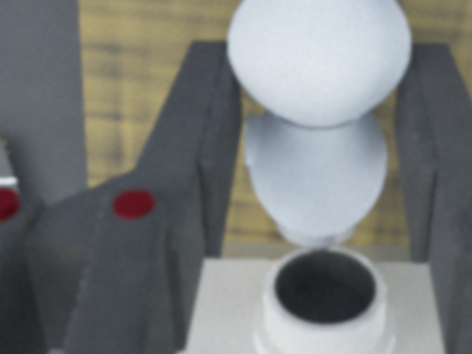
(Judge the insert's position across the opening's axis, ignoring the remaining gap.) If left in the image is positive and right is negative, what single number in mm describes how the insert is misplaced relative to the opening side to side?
+1.6 mm
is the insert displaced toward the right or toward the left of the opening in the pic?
toward the left
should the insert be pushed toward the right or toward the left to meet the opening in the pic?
toward the right
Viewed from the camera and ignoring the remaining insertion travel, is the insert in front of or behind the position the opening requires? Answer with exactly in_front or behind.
behind
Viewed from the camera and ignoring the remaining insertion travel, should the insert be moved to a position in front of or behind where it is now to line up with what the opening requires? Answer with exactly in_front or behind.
in_front
